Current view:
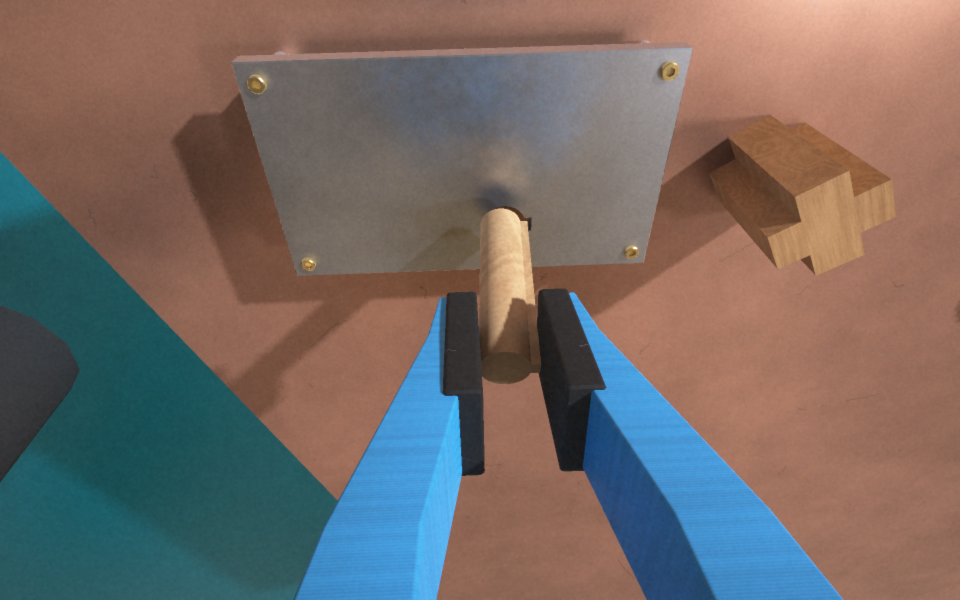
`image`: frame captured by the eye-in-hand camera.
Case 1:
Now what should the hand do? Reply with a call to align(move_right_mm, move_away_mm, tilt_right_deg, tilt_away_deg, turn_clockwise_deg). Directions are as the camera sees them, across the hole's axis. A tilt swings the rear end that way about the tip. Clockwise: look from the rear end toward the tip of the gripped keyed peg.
align(1.1, 5.2, 4, -5, 0)
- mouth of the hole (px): (503, 225)
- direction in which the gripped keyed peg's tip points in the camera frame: [0.01, -0.70, 0.71]
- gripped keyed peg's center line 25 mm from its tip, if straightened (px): (507, 273)
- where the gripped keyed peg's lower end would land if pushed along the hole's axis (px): (498, 212)
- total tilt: 6 degrees
